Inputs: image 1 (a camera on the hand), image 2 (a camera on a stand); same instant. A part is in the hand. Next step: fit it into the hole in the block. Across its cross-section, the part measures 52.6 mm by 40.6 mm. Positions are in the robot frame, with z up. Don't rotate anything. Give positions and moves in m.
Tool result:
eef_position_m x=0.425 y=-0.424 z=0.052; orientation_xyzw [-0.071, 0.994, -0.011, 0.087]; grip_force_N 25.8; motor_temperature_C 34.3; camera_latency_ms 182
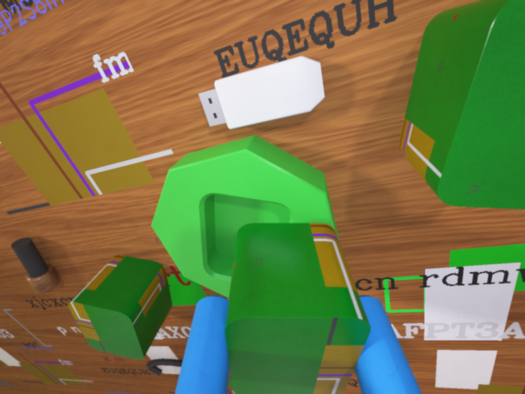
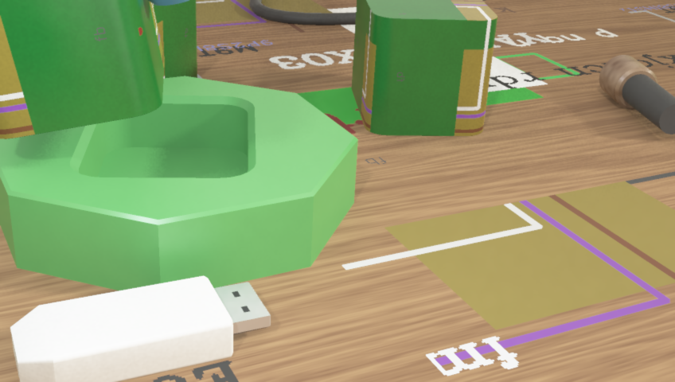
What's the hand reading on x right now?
0.425 m
